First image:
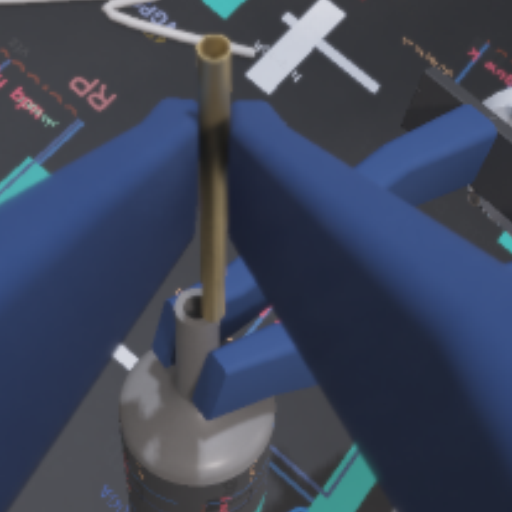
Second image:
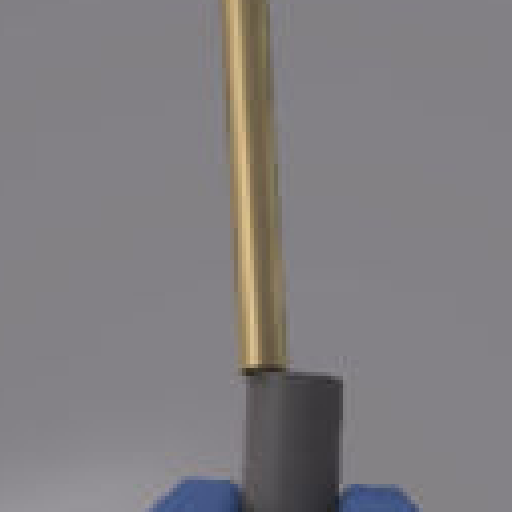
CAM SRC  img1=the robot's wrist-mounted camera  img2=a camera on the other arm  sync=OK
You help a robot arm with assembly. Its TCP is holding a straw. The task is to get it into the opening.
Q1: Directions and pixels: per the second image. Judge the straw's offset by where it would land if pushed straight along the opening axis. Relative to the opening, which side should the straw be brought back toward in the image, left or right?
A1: Right

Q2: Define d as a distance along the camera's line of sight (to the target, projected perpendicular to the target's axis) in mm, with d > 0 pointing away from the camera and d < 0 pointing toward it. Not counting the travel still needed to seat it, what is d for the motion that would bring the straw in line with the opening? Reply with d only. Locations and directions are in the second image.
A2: 1.7

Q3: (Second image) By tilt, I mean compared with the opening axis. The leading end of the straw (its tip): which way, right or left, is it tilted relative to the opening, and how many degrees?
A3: Right, 5°

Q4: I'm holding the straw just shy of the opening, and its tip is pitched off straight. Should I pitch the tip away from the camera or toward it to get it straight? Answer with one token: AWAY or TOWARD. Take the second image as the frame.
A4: AWAY

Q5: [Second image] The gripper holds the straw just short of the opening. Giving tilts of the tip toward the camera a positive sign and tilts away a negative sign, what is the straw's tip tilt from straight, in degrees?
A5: +5°
